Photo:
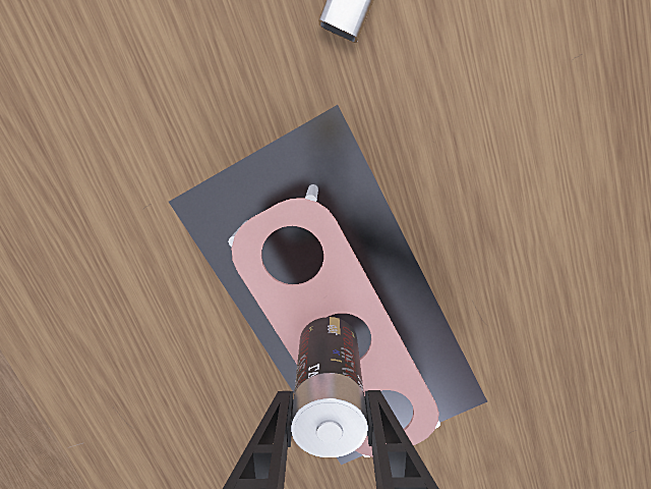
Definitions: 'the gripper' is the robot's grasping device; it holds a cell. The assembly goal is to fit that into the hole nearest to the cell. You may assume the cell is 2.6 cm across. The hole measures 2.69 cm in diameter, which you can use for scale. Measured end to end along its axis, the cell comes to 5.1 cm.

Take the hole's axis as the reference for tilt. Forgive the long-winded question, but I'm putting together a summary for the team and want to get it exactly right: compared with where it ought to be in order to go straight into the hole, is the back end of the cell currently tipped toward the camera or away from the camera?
Away
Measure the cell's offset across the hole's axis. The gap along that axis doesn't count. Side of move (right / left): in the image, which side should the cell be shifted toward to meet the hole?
Right
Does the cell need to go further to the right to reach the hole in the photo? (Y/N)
Y
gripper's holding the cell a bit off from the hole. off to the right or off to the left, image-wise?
to the left
